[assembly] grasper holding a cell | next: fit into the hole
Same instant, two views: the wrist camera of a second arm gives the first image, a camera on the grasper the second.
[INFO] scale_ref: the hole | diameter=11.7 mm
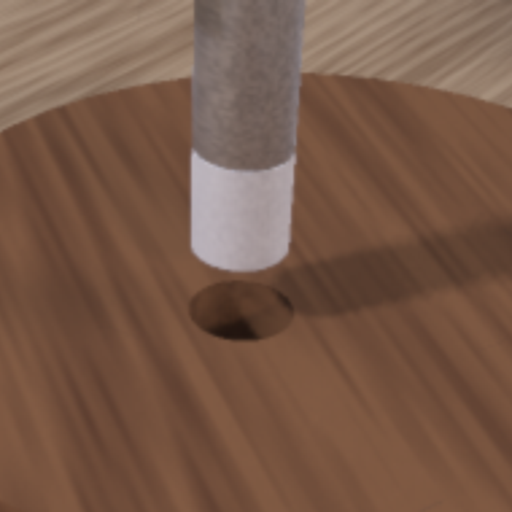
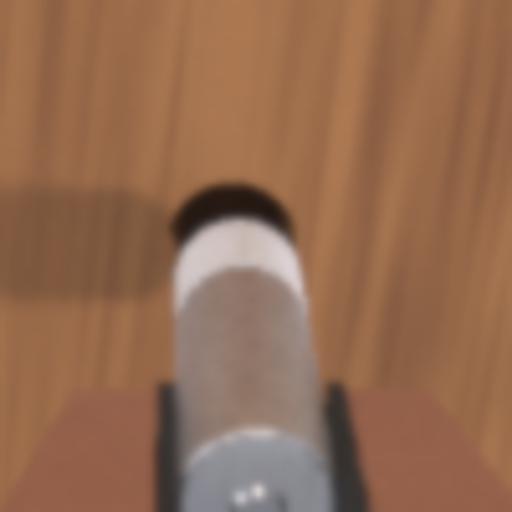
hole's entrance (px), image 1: (241, 310)
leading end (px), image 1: (239, 247)
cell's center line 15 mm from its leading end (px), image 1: (245, 115)
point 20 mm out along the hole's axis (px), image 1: (248, 142)
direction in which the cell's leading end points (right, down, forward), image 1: [-0.05, 0.69, 0.73]
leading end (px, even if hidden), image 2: (237, 278)
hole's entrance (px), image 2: (231, 244)
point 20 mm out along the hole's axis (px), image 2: (238, 323)
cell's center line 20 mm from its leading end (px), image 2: (245, 366)
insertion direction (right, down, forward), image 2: [0.00, -0.37, 0.93]
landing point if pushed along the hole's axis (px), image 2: (234, 249)
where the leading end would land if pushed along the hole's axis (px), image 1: (237, 308)
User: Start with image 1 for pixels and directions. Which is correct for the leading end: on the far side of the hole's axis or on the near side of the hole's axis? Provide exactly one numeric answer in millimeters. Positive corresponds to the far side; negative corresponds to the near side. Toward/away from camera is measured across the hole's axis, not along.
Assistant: 0.3
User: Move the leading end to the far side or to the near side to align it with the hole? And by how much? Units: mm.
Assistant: 0.3 mm to the near side
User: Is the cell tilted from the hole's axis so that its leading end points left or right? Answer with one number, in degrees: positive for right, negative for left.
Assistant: 0
